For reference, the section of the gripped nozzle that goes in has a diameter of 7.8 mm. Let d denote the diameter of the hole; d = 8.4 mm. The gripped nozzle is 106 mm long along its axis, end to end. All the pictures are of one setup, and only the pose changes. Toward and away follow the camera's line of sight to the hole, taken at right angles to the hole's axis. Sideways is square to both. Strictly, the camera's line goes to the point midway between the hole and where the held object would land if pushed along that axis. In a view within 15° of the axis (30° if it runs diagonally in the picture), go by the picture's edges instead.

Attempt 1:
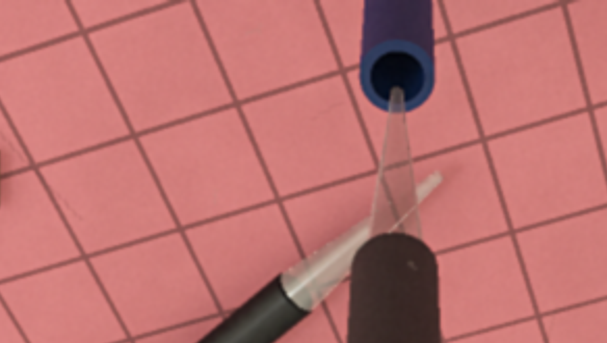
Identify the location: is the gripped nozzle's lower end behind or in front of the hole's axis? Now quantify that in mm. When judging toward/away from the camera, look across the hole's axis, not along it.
0.0 mm
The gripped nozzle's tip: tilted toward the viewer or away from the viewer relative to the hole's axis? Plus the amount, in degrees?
0°
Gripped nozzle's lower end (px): (397, 92)
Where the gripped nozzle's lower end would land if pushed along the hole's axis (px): (397, 77)
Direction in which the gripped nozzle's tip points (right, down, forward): [-0.02, -0.65, 0.76]

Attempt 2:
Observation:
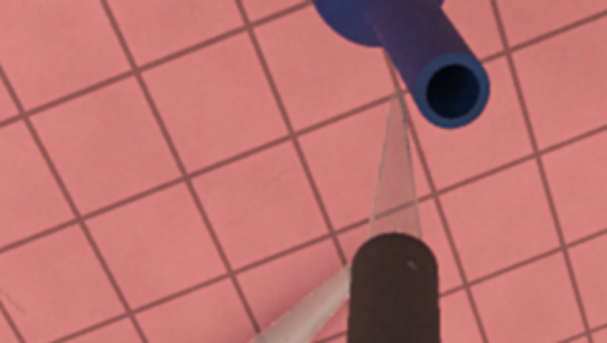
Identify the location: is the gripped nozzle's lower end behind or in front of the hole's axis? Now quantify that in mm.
4.6 mm in front
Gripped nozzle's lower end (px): (397, 92)
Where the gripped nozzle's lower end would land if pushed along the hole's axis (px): (396, 91)
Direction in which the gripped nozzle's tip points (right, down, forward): [-0.02, -0.65, 0.76]

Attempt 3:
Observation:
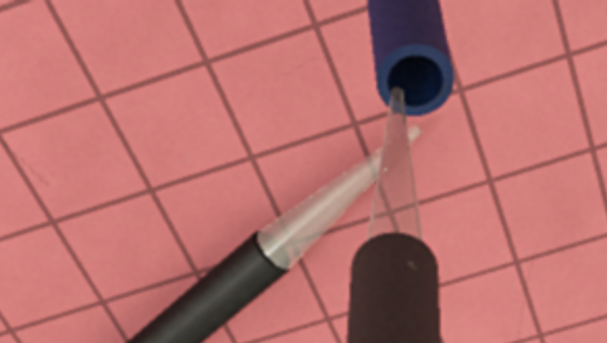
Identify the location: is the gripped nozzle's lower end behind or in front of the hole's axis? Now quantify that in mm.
1.3 mm behind
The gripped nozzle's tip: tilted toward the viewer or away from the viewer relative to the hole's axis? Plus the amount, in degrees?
6° away
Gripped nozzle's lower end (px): (397, 92)
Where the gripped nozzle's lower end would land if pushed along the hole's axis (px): (397, 91)
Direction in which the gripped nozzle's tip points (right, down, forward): [-0.02, -0.65, 0.76]

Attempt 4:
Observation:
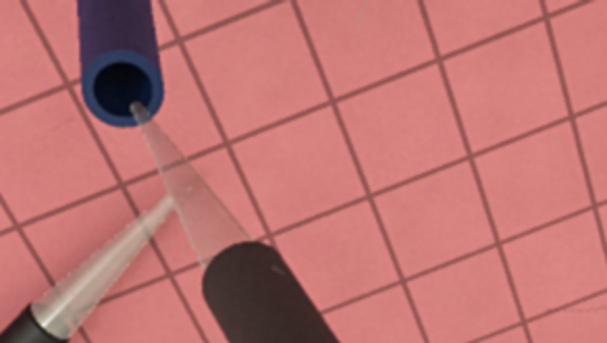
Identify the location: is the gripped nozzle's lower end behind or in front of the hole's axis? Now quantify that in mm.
2.5 mm behind
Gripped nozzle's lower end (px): (136, 106)
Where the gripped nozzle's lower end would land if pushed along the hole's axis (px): (136, 105)
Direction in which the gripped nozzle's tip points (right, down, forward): [-0.41, -0.61, 0.68]

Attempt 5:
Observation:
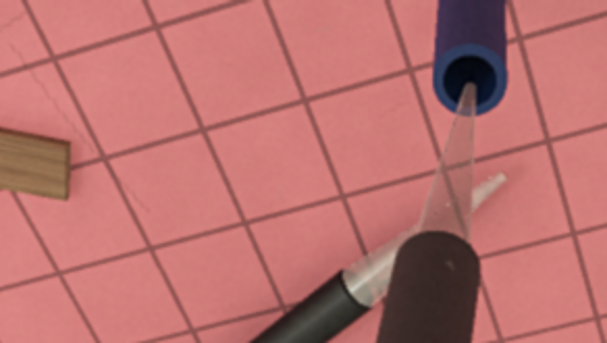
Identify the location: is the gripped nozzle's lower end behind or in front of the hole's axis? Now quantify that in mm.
2.1 mm in front
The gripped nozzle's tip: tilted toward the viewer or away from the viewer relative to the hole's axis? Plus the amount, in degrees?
0°
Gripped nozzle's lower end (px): (470, 88)
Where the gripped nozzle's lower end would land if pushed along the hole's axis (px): (470, 67)
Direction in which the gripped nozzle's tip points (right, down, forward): [0.09, -0.66, 0.75]

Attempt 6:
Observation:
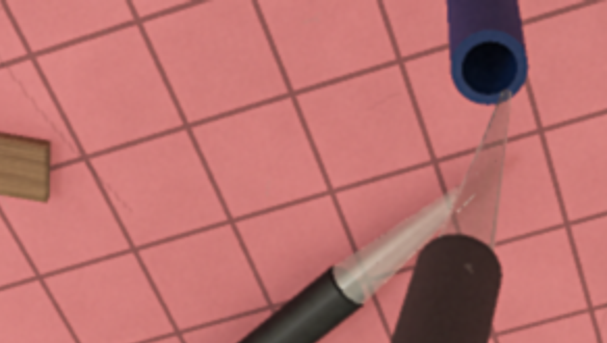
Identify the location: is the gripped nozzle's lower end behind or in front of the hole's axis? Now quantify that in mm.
3.1 mm behind
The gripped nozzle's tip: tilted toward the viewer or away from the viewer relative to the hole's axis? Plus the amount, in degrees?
2° away
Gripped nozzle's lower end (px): (506, 94)
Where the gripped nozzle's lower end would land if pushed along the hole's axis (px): (505, 86)
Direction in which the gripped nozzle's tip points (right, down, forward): [0.15, -0.65, 0.75]

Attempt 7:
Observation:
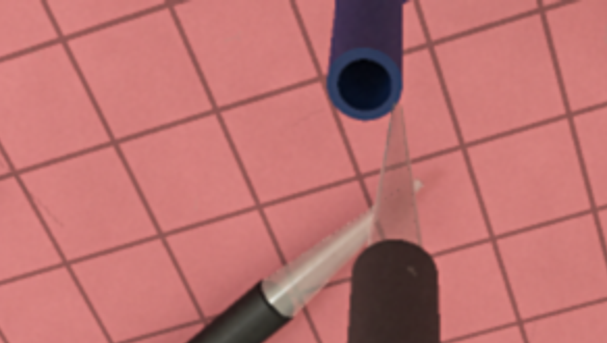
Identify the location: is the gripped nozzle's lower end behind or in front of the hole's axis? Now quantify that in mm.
0.9 mm behind
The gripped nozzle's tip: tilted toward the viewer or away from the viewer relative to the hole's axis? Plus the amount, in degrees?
1° away
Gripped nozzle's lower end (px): (397, 107)
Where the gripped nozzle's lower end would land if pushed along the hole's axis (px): (397, 92)
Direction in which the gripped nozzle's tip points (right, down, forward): [-0.02, -0.63, 0.77]
